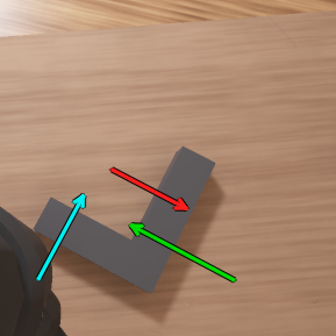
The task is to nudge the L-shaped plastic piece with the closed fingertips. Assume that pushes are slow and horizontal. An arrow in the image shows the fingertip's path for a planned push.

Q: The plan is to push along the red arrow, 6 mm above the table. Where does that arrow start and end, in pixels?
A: From [112, 169] to [185, 208]

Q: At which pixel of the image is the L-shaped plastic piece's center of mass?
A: [132, 225]

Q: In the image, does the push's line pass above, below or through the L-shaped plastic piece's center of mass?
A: Above it

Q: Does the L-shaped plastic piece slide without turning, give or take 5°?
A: No
